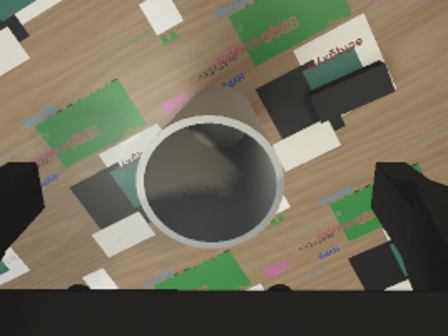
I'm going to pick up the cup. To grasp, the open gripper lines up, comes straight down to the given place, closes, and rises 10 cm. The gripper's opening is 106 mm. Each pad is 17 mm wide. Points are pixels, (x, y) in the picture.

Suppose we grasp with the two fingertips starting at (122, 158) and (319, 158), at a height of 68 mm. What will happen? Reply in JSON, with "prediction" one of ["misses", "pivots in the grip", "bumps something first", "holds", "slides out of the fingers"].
{"prediction": "holds"}
